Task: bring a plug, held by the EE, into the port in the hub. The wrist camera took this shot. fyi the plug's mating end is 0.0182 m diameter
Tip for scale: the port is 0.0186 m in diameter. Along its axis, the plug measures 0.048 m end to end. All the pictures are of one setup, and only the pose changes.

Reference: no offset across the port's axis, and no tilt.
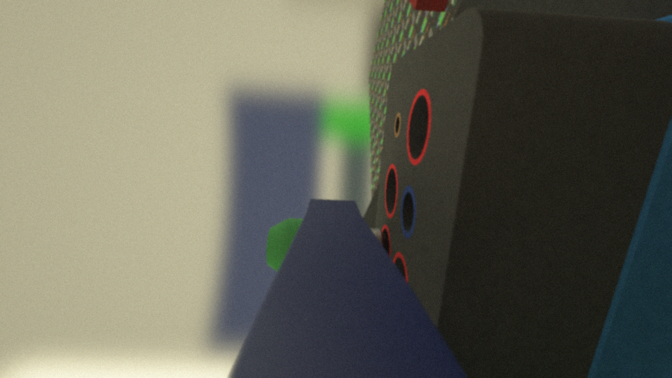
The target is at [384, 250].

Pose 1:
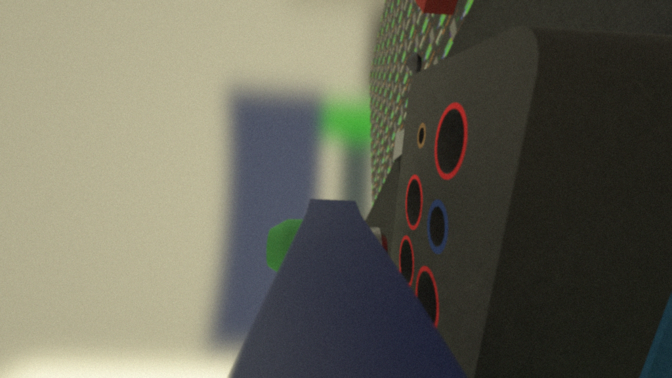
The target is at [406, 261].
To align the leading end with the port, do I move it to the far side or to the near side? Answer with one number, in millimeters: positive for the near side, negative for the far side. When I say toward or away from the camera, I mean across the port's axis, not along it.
0.9

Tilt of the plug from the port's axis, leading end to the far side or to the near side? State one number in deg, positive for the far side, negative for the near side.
0

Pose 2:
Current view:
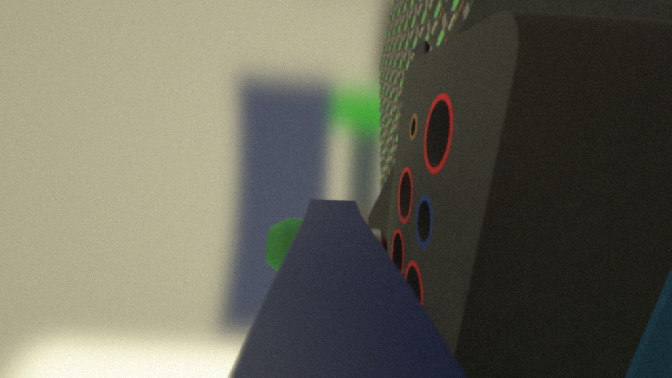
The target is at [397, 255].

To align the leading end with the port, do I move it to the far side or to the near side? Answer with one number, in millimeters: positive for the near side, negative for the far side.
2.4

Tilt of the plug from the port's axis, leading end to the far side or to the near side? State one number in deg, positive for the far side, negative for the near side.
0

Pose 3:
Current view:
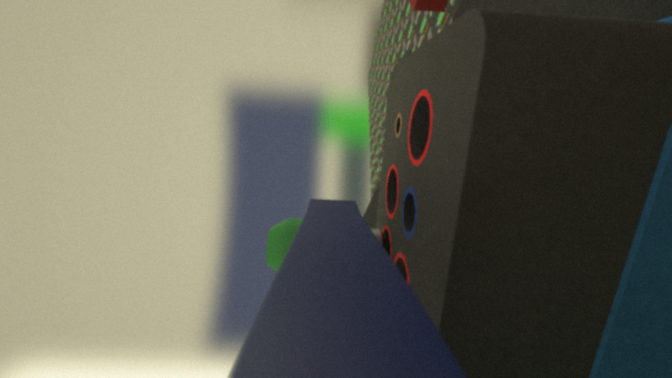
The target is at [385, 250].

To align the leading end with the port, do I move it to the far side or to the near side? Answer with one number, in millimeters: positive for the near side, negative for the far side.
-0.1

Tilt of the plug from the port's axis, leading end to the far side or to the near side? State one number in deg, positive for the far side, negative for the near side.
0

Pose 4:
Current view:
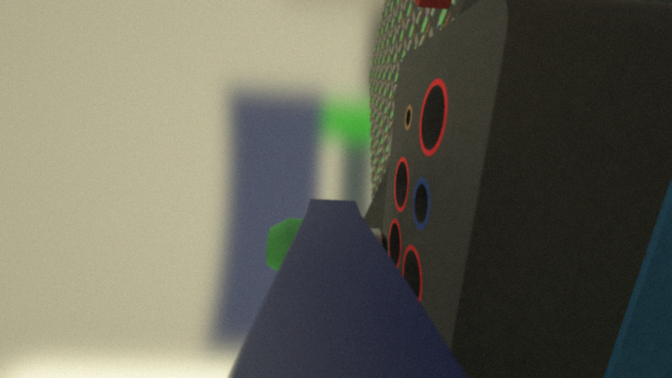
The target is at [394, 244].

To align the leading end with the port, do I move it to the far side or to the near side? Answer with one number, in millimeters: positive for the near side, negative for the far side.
1.4

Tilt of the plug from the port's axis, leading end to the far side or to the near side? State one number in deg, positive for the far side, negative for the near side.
0

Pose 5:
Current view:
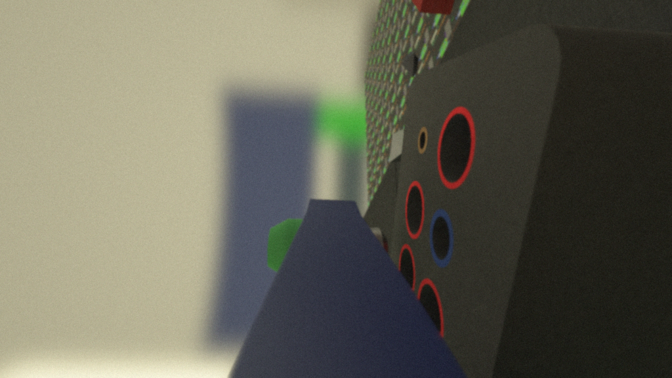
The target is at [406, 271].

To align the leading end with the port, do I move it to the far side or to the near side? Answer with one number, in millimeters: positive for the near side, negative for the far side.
7.2

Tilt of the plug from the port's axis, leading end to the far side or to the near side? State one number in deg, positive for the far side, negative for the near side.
3
